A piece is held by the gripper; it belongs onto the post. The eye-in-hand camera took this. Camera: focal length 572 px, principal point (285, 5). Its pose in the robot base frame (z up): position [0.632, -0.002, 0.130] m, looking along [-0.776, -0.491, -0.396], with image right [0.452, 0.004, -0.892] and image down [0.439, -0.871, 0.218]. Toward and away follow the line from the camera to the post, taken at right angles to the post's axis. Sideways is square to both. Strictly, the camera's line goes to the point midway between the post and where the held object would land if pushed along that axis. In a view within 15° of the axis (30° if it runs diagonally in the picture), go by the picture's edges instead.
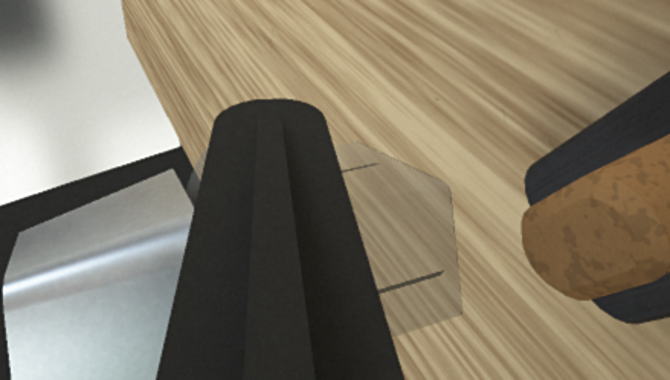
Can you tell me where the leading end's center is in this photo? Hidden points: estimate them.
(402, 215)
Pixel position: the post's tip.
(573, 246)
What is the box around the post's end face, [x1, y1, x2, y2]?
[523, 200, 637, 289]
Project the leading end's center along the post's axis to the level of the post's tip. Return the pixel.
(433, 201)
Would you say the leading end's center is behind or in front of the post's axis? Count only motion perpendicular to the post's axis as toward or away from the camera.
Behind
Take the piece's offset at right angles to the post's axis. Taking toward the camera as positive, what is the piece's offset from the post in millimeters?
-24.1 mm
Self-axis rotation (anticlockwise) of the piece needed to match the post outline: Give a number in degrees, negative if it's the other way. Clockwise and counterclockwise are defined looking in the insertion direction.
34.8
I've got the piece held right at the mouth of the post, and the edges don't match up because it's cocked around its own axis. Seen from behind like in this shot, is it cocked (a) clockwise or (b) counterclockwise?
a
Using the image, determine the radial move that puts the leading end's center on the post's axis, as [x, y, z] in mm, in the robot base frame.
[22.7, 15.0, 0.0]
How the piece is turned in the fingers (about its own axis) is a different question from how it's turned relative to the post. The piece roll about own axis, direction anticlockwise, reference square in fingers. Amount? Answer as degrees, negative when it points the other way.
13.9
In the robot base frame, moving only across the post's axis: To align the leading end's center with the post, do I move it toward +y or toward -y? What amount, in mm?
+y, 15.0 mm
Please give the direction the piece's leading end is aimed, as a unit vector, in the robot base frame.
[0.13, -0.06, -0.99]
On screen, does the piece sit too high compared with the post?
Yes
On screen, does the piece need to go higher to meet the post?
No
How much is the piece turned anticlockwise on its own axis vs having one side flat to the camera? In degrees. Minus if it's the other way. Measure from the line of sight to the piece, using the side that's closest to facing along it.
-24.2
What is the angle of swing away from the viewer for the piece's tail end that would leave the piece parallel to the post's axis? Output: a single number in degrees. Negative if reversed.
-0.5
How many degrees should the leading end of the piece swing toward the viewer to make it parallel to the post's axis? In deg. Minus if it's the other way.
-0.5
